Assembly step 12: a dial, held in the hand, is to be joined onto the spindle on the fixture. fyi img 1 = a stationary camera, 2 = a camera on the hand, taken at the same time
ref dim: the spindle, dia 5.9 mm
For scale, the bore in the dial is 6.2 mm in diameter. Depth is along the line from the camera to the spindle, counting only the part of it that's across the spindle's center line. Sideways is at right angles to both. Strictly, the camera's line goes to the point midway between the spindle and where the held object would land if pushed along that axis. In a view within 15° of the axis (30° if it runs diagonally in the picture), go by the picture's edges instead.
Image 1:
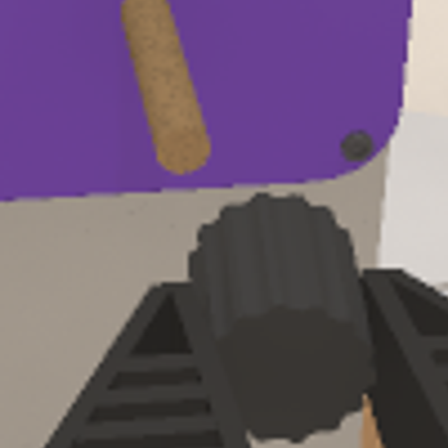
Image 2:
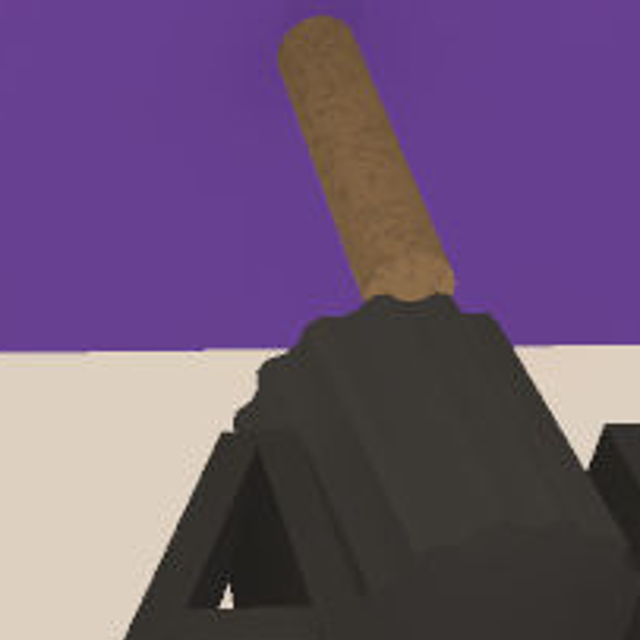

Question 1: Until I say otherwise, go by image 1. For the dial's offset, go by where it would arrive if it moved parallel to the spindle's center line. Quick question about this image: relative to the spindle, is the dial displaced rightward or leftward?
It's displaced rightward.
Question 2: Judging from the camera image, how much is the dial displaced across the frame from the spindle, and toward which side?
5.5 mm toward the right
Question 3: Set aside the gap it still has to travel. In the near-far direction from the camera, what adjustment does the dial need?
Move it nearer the camera.
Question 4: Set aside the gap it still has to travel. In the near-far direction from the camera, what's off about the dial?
It's too far from the camera.
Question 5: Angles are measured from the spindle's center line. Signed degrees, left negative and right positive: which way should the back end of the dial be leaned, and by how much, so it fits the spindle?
+5°
